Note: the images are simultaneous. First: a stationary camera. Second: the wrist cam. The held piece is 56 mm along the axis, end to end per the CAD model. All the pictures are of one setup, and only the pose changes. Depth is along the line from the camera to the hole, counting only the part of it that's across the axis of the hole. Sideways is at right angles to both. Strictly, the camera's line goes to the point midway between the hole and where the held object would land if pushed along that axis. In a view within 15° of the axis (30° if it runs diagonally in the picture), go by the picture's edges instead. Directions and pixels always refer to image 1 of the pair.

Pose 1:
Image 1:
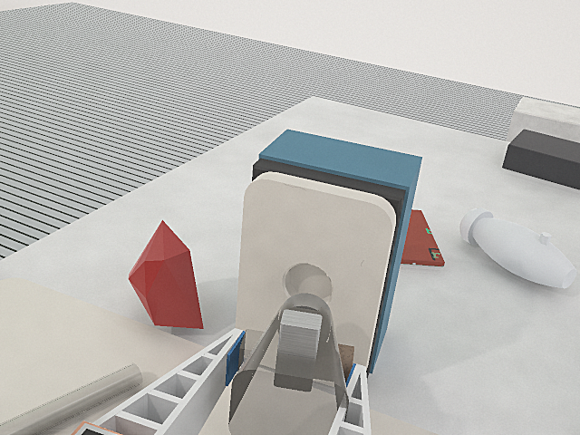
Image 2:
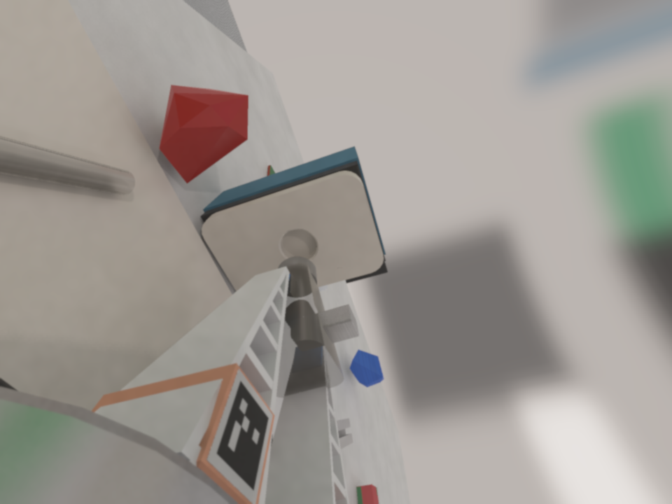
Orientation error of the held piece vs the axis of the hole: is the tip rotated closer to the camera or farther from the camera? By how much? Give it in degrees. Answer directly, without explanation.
farther, 6°
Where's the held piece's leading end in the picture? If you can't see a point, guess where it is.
(306, 314)
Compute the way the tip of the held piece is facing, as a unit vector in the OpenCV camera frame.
[0.12, -0.41, 0.90]

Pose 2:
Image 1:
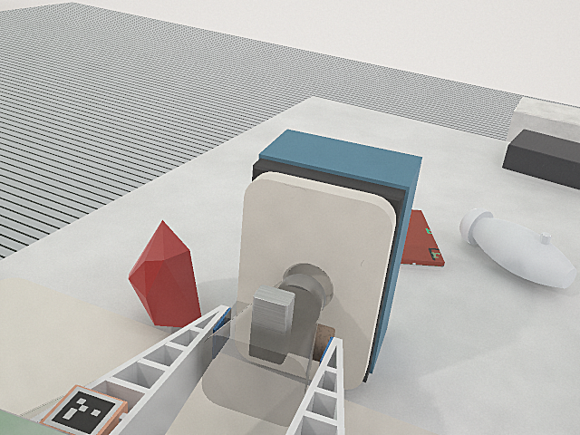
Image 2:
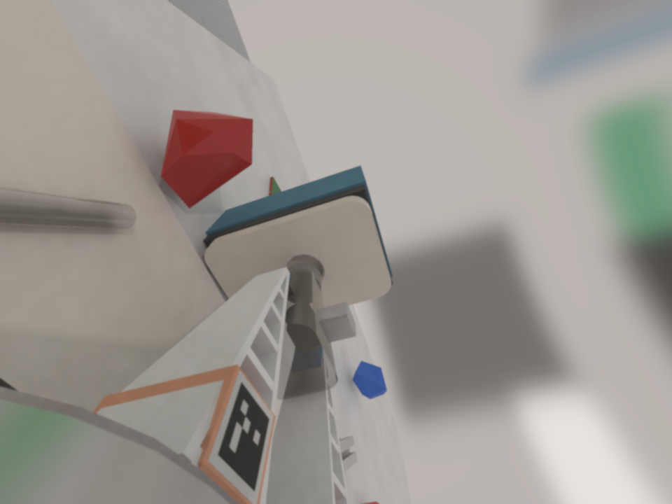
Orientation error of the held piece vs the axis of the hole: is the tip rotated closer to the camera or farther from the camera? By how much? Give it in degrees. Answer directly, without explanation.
0°
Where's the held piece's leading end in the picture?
(303, 294)
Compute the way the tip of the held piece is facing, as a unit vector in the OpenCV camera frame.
[0.31, -0.41, 0.86]
